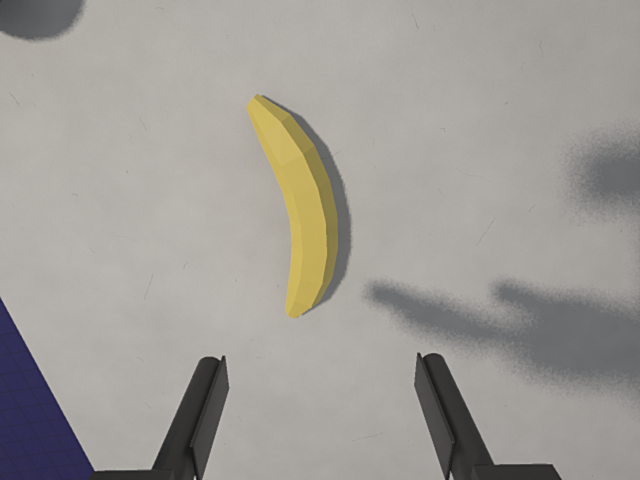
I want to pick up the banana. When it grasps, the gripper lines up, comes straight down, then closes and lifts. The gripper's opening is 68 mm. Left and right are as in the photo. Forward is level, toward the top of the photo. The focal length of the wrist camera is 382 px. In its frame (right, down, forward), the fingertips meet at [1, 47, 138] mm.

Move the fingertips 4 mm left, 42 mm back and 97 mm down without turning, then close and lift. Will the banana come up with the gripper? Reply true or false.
false

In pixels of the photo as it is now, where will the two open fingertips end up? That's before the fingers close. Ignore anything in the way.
[259, 320] and [366, 319]

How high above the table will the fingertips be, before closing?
13 mm

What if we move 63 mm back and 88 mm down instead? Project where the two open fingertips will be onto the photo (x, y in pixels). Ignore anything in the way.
[266, 357] and [373, 355]

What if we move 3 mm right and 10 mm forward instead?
[234, 349] and [427, 347]

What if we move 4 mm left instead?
[217, 371] and [405, 369]

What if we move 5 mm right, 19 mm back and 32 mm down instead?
[256, 357] and [404, 355]

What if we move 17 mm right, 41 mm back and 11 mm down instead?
[281, 432] and [440, 430]

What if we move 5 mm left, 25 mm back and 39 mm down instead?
[238, 358] and [380, 356]

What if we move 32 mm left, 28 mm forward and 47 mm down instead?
[173, 250] and [325, 248]

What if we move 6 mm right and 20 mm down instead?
[251, 338] and [417, 336]
